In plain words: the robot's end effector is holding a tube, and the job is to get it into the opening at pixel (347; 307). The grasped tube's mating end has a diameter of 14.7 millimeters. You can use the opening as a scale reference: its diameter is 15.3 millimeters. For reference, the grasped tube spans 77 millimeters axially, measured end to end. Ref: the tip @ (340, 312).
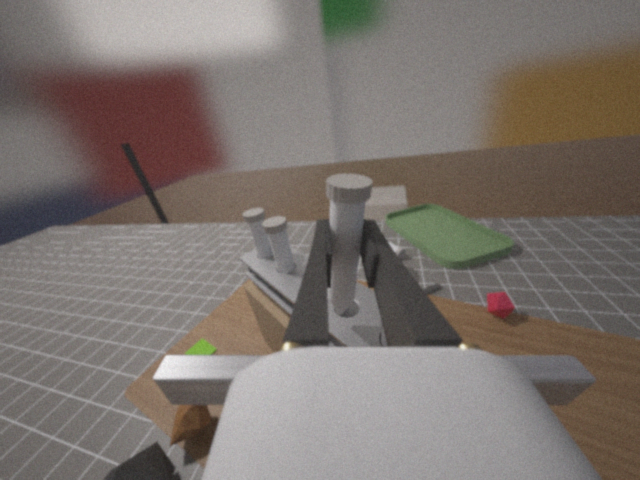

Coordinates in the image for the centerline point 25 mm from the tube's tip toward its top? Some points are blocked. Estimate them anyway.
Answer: (342, 279)
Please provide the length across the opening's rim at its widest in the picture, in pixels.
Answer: 24
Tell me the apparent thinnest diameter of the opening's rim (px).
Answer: 18
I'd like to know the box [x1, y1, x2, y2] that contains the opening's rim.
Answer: [335, 298, 359, 316]
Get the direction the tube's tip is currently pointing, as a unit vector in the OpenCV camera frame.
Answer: [0.00, 0.84, 0.54]
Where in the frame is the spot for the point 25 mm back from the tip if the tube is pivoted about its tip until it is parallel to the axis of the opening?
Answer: (335, 277)
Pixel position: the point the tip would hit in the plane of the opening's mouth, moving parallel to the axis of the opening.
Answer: (341, 322)
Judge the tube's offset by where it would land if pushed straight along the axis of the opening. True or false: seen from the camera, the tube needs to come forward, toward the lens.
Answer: False
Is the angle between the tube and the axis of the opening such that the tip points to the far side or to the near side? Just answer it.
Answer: Far side
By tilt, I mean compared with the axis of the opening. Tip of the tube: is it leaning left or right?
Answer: Left.
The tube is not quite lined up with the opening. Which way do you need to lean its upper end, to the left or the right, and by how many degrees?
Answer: To the left, 8°
